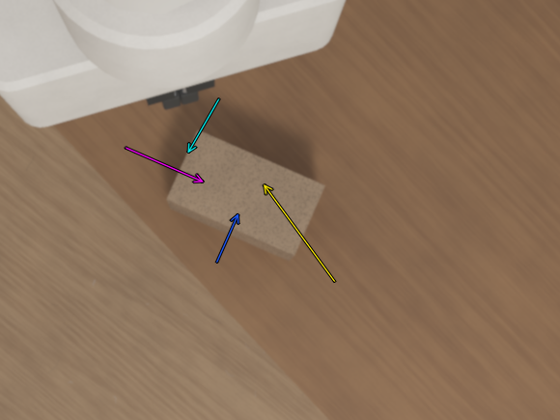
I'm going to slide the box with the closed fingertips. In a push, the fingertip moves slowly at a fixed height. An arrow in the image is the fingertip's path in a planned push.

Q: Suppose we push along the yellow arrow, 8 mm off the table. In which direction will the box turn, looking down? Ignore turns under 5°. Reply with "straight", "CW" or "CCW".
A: CCW
